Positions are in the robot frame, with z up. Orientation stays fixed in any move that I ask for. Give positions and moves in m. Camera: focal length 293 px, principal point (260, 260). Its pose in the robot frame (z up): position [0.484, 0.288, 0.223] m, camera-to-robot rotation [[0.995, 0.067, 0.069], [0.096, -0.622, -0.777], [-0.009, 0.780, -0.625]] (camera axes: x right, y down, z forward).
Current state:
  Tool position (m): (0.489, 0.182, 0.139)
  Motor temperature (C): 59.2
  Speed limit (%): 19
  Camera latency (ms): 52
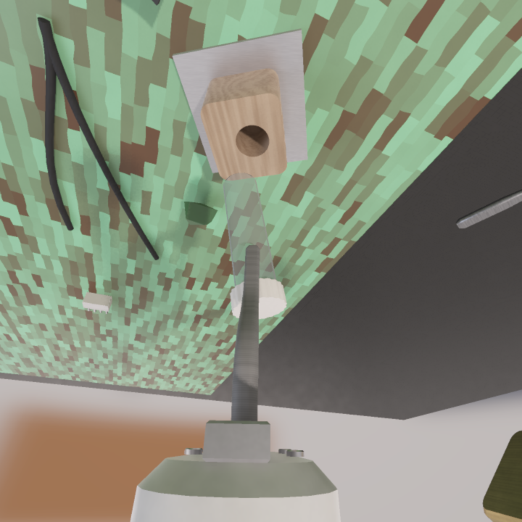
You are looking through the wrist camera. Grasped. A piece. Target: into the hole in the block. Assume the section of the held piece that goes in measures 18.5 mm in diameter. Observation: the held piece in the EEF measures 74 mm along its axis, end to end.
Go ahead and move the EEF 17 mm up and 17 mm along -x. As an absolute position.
(0.472, 0.182, 0.156)
